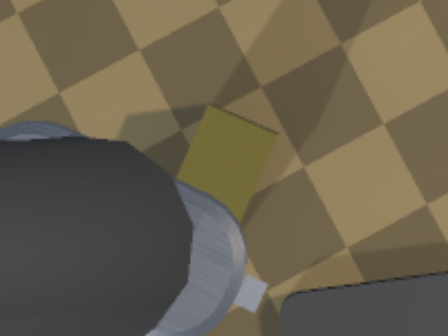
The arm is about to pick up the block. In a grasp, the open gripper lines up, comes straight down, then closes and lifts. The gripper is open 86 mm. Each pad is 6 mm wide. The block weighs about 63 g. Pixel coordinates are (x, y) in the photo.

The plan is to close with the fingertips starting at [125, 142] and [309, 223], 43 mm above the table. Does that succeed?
No.
